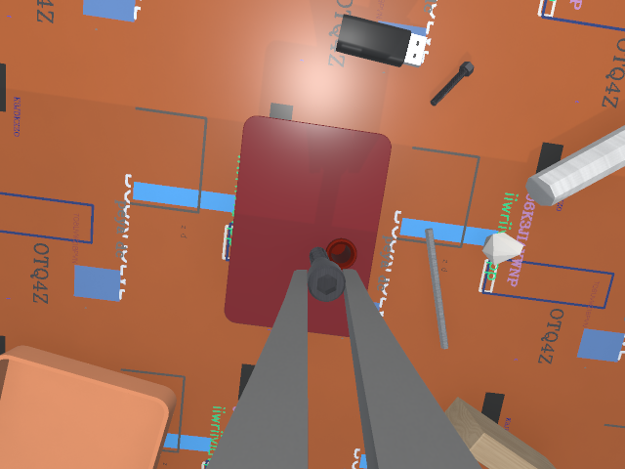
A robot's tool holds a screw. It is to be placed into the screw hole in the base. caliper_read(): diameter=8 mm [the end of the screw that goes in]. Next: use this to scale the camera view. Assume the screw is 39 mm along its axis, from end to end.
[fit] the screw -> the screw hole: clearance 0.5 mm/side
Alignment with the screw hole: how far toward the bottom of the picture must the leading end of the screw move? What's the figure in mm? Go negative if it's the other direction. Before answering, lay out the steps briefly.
Leading end at (317, 255), screw hole at (341, 254)
Gap along the axis ≈ 1.5 mm
Pushed straight in, it lands at (317, 254)
Its miss has a component of 0.1 px toward the bottom of the picture
Scale that way ≈ 2.18 px/mm
Offset = 0.1 / 2.18 = 0.0 mm
Answer: 0.0
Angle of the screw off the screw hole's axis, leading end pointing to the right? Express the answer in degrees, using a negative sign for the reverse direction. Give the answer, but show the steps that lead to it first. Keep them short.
Leading end at (317, 255)
30 mm back along its center line: (324, 276)
If it were straight, that would be at (320, 272)
The difference has a component of 3.7 px to the right
At about 2.87 px/mm, that's 3.7 / 2.87 = 1.3 mm
Its rear end leans asin(1.3 / 30) = 2° that way, so its leading end points to the left
Answer: -2
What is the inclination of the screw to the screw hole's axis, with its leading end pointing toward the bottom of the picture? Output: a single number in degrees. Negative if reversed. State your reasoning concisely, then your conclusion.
Leading end at (317, 255)
30 mm back along its center line: (324, 276)
If it were straight, that would be at (320, 272)
The difference has a component of 3.8 px toward the bottom of the picture
At about 2.8 px/mm, that's 3.8 / 2.8 = 1.4 mm
Its rear end leans asin(1.4 / 30) = 3° that way, so its leading end points toward the top of the picture
Answer: -3
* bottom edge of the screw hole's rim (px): (341, 264)
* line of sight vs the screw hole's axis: 13 deg
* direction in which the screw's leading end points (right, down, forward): [-0.06, -0.18, 0.98]
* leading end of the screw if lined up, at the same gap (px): (341, 255)
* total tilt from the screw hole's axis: 4 deg
